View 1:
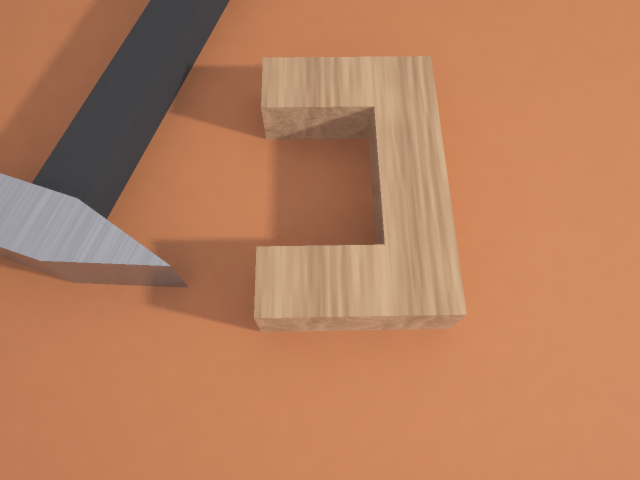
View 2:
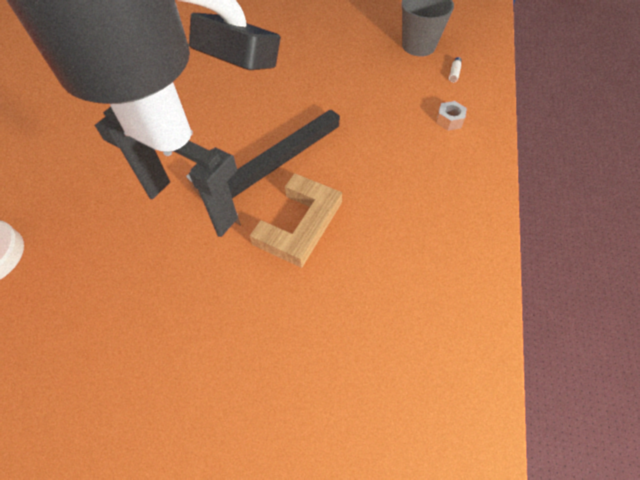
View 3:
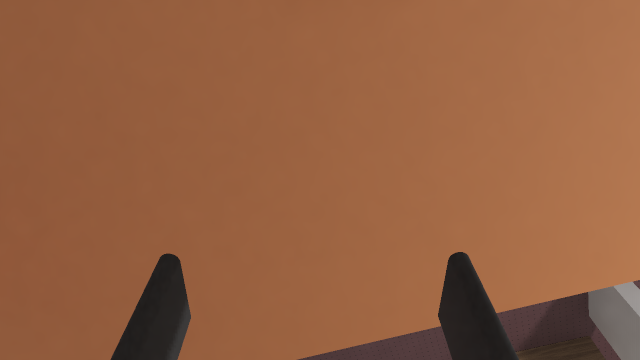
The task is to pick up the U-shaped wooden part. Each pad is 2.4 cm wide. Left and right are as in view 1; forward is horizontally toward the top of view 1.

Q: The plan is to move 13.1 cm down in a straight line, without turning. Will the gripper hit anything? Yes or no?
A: No
